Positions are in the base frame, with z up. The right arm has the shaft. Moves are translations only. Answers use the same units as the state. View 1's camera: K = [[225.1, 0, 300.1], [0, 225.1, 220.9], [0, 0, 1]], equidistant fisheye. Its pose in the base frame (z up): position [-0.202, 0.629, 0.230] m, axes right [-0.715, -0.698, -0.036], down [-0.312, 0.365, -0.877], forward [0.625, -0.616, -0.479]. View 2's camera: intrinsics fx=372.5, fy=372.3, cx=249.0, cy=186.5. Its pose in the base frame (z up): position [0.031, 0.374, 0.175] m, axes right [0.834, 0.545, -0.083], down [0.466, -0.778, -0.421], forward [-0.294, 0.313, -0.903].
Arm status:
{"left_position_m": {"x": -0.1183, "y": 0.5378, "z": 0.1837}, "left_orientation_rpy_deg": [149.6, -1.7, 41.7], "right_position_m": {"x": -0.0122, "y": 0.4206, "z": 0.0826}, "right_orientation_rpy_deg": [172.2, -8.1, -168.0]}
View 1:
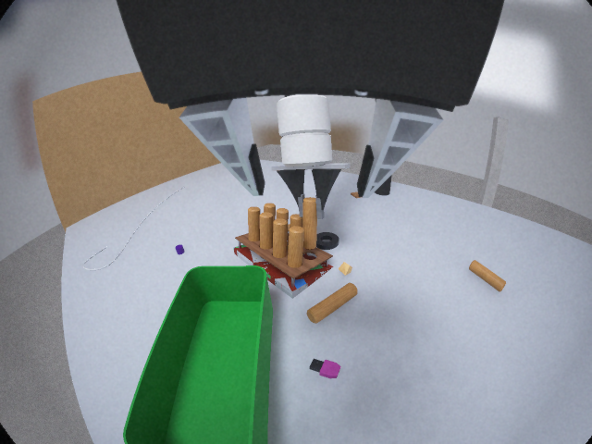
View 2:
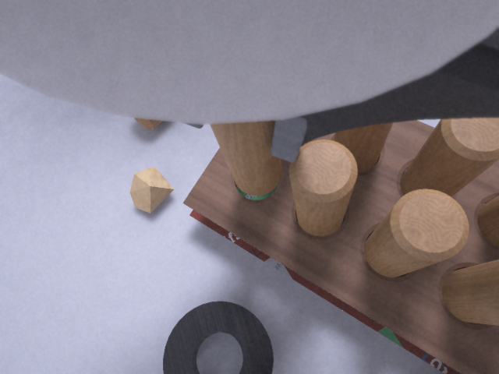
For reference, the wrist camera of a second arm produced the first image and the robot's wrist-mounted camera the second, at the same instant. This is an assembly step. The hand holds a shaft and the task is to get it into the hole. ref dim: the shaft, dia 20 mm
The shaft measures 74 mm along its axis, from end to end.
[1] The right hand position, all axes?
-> {"x": -0.0122, "y": 0.4206, "z": 0.0826}
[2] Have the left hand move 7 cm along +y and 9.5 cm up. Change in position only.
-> {"x": 0.0000, "y": 0.0700, "z": 0.0950}
